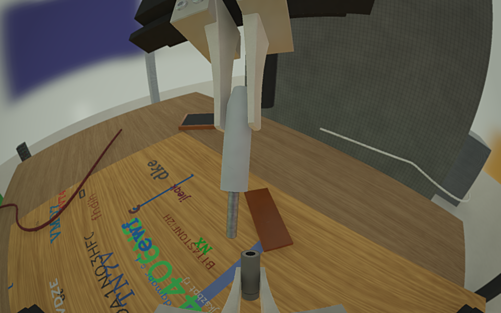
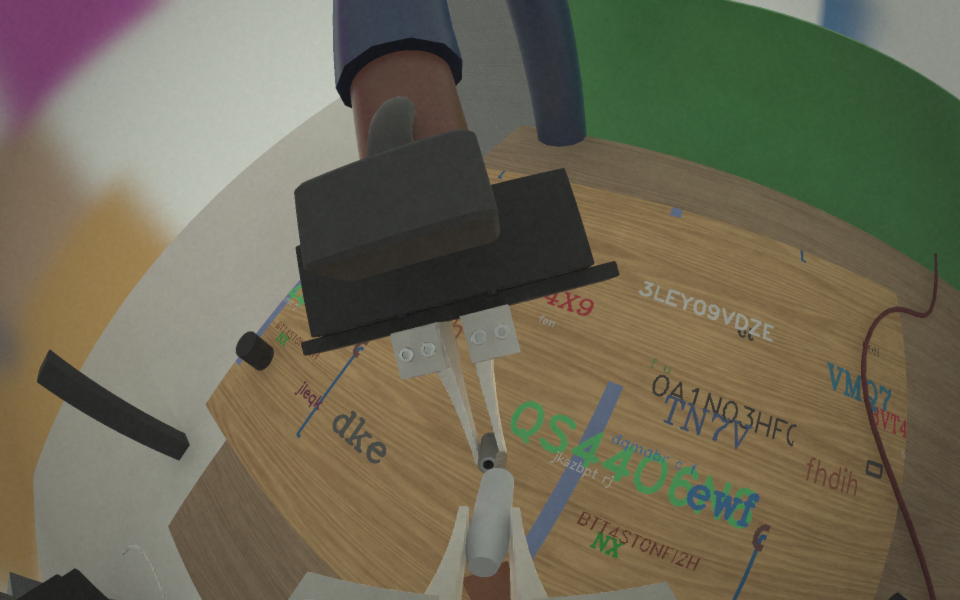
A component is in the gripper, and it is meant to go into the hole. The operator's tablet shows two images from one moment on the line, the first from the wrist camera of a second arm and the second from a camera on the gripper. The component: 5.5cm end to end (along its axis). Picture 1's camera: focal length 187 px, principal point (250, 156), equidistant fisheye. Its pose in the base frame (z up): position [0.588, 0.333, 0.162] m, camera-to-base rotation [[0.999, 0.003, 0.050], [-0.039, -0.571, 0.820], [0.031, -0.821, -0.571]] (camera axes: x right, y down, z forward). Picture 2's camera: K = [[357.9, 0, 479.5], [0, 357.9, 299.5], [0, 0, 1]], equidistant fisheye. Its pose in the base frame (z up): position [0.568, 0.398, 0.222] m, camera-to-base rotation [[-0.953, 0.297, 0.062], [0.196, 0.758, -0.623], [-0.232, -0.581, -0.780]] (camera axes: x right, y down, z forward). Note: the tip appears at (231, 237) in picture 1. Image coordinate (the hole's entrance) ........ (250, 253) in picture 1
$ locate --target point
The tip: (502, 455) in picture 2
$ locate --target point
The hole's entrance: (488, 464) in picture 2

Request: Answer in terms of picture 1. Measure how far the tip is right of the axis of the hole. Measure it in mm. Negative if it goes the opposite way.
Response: -7

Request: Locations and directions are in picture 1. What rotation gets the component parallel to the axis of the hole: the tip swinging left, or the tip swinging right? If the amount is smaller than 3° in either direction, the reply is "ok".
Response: right

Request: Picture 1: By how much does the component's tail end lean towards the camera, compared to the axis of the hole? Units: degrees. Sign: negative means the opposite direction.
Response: 1

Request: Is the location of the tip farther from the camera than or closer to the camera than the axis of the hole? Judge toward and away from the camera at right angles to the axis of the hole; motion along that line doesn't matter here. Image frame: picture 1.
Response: closer

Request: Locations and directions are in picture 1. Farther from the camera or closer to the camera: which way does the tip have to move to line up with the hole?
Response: farther
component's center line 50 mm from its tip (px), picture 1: (240, 102)
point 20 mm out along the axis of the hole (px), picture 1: (250, 208)
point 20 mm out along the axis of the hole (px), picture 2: (486, 491)
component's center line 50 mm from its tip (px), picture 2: (485, 551)
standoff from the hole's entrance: 10 mm
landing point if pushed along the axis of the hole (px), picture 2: (502, 443)
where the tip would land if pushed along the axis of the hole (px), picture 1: (231, 261)

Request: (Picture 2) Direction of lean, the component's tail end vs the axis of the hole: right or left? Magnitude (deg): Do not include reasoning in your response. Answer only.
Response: left, 4°

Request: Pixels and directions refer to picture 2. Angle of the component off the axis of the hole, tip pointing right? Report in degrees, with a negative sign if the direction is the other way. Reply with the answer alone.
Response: 4
